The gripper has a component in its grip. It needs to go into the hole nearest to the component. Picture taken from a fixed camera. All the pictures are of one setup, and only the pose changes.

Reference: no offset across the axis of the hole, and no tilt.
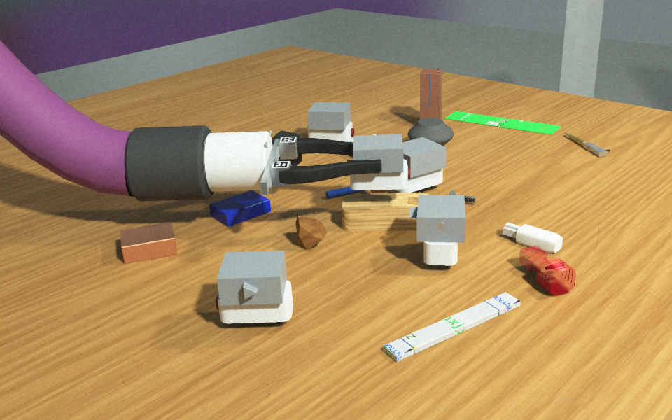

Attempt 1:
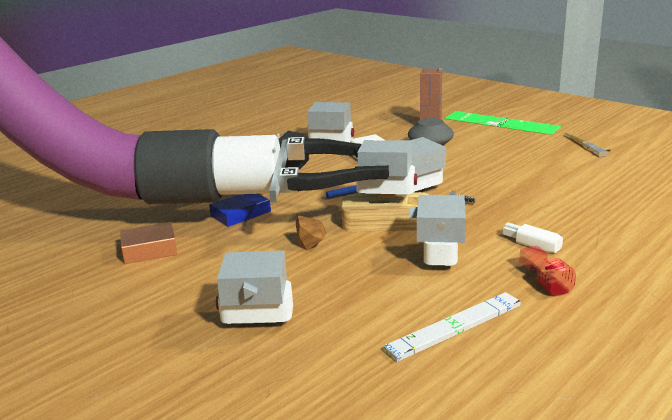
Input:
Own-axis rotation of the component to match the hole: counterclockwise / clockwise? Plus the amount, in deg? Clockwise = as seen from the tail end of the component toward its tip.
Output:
8° counterclockwise
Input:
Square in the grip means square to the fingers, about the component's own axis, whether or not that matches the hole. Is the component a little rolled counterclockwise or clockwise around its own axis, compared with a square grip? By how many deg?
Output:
8° clockwise
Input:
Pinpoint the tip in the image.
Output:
(386, 196)
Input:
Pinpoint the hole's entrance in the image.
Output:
(379, 201)

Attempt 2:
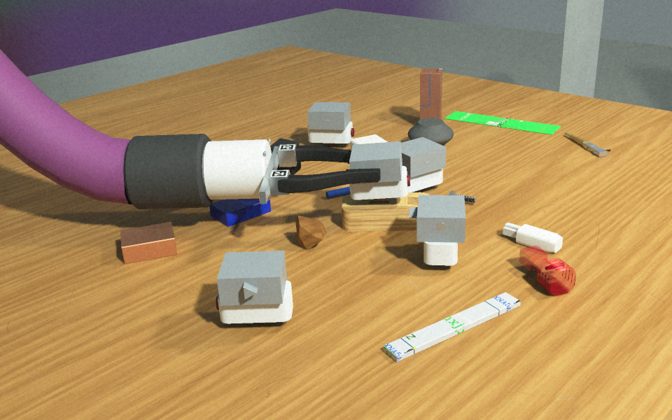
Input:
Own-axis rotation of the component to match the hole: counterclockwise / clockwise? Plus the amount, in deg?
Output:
4° counterclockwise
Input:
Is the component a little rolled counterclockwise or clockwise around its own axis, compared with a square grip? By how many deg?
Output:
4° clockwise
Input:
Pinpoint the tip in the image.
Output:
(380, 199)
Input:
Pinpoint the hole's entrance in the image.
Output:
(379, 201)

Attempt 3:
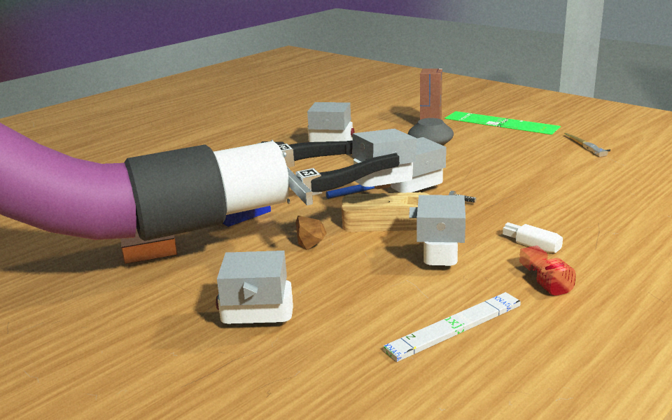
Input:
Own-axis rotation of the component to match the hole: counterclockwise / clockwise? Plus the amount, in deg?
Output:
29° clockwise
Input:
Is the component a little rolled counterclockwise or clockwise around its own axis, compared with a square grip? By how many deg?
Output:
4° counterclockwise
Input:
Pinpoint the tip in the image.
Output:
(382, 187)
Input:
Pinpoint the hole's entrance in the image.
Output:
(379, 201)

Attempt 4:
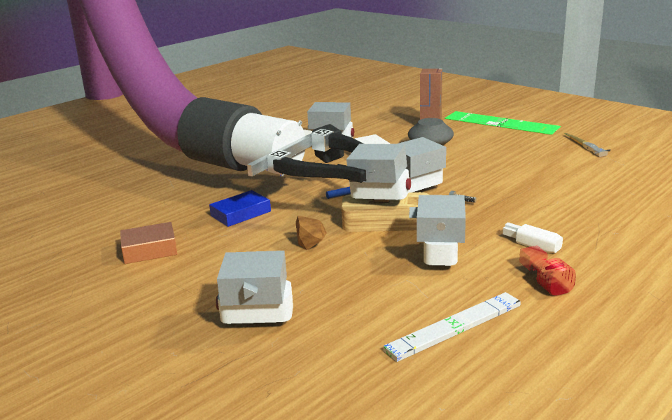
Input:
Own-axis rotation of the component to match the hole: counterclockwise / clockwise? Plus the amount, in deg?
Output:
17° counterclockwise
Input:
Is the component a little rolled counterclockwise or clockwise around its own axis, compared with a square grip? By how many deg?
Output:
15° counterclockwise
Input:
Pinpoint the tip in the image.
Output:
(381, 200)
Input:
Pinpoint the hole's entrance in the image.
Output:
(379, 201)
